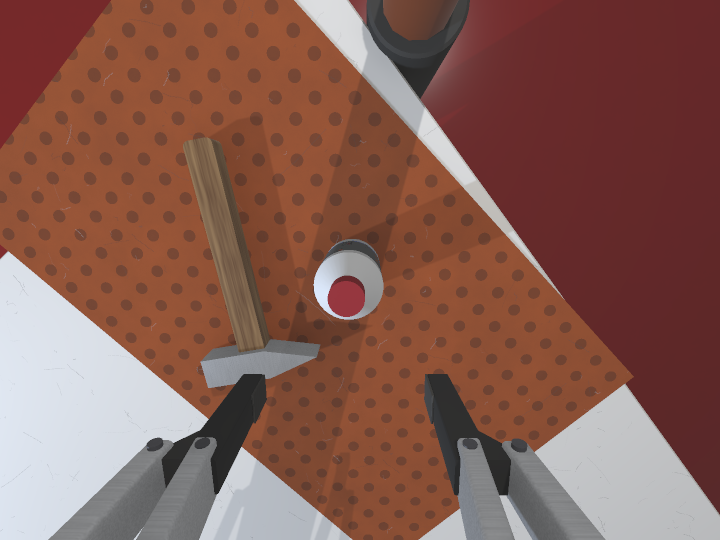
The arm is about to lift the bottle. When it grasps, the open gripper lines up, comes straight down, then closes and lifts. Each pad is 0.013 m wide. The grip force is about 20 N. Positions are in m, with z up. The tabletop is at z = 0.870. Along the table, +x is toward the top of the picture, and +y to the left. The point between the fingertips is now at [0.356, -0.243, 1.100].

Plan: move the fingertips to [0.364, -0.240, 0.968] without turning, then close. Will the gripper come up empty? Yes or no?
No
